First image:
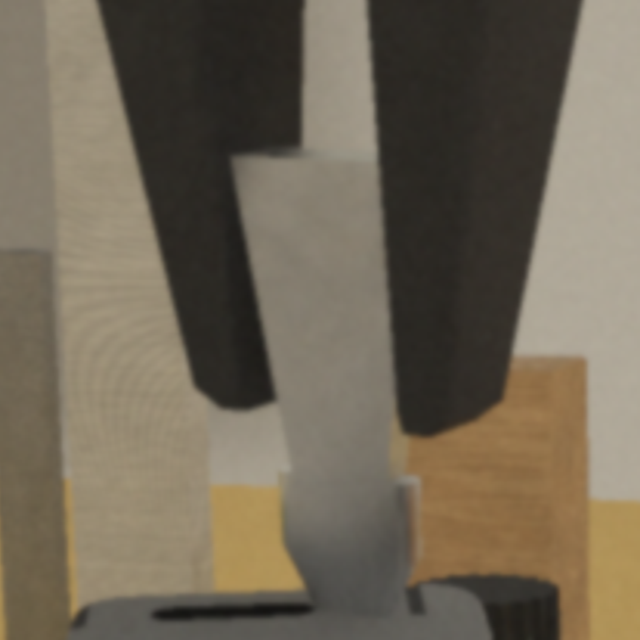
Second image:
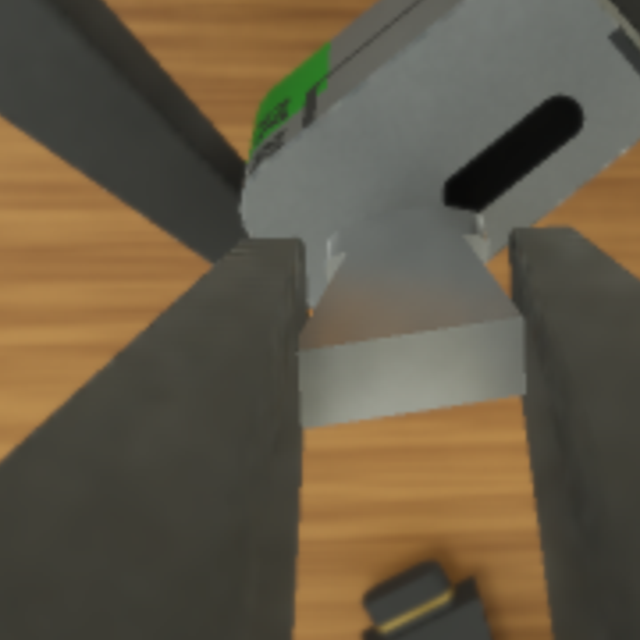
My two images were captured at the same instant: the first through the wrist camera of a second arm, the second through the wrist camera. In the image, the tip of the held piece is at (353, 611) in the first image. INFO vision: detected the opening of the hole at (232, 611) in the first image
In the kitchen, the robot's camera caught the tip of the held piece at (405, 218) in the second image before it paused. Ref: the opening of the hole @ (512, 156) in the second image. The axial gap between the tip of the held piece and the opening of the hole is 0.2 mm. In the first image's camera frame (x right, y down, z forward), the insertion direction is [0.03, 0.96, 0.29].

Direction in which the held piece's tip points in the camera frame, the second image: [-0.05, -0.22, 0.97]
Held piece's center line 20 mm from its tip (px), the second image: (408, 287)

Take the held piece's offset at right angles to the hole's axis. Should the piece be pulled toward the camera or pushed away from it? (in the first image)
pushed

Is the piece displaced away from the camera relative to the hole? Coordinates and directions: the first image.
No
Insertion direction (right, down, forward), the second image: [-0.05, -0.24, 0.97]

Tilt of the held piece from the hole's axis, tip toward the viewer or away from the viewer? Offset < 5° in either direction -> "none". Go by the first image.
none
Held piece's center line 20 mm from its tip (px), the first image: (344, 392)

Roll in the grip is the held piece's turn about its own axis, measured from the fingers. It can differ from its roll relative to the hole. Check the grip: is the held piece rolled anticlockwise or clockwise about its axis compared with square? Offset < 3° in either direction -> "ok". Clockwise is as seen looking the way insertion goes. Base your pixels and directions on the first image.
Anticlockwise

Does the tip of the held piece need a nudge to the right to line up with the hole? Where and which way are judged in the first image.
No

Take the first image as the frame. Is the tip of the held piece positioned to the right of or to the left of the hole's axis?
Right

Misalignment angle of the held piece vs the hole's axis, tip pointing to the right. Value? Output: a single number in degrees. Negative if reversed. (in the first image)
1
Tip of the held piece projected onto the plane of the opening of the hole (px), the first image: (353, 612)
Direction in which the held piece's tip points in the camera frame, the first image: [0.04, 0.95, 0.30]

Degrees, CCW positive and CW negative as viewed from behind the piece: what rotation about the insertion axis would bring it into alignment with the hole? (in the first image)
31°
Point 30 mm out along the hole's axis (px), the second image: (533, 261)

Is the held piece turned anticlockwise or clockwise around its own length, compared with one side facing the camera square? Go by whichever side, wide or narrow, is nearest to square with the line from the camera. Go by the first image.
Clockwise
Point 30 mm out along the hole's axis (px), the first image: (218, 279)
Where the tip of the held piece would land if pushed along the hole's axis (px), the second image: (405, 218)
